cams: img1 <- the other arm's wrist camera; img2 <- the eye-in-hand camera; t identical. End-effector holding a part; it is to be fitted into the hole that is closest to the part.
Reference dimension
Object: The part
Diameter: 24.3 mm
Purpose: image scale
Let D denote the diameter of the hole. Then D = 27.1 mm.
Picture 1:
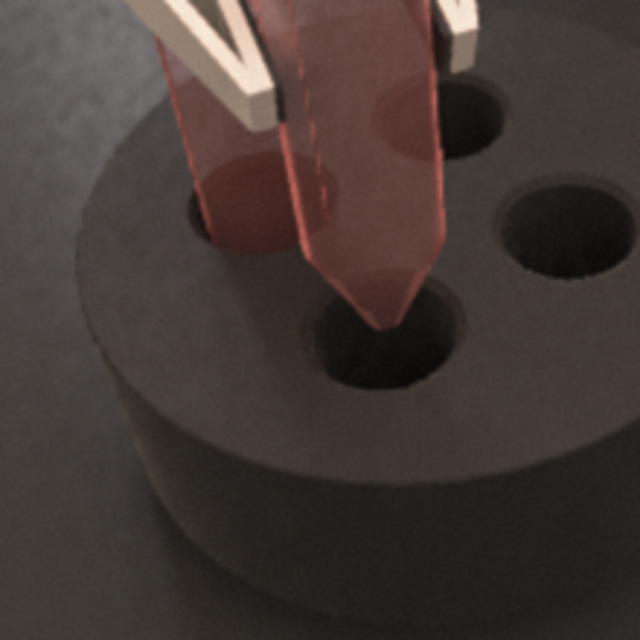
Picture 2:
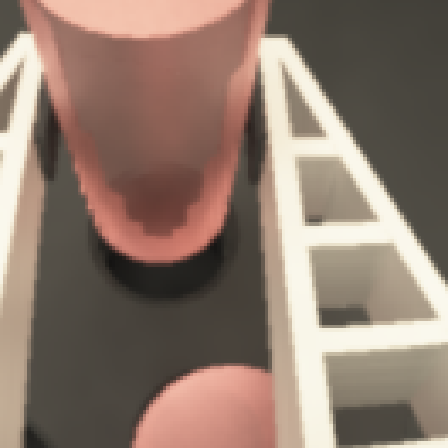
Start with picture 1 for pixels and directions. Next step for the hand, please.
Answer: It's lined up and straight, so slide it straight in.
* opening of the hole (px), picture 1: (383, 327)
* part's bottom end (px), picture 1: (385, 316)
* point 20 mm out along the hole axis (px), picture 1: (372, 251)
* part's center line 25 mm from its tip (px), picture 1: (372, 219)
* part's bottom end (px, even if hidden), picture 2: (160, 227)
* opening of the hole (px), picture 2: (163, 232)
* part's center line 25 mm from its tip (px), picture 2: (158, 188)
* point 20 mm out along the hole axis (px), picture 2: (161, 207)
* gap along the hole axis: 3 mm
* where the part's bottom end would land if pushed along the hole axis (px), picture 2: (161, 230)
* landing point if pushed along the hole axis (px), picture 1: (386, 328)
